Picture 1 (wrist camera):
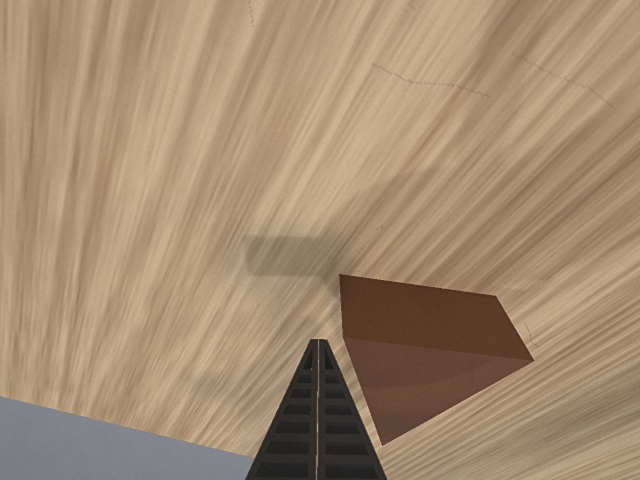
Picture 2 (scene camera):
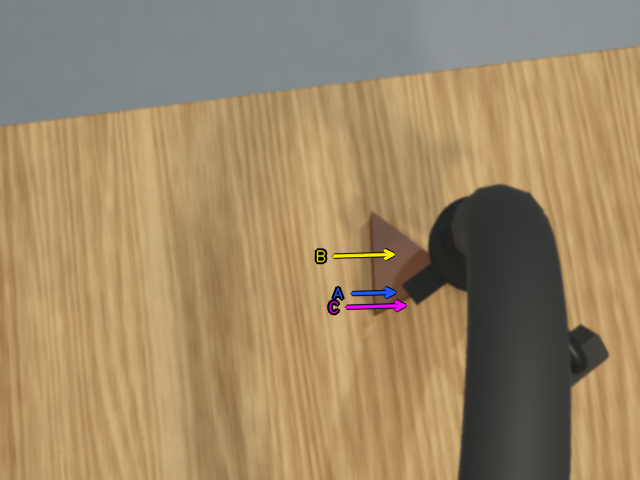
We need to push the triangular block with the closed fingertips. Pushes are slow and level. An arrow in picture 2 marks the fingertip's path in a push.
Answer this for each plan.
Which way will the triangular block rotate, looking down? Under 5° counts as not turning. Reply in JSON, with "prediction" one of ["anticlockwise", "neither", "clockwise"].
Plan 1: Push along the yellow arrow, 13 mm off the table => {"prediction": "clockwise"}
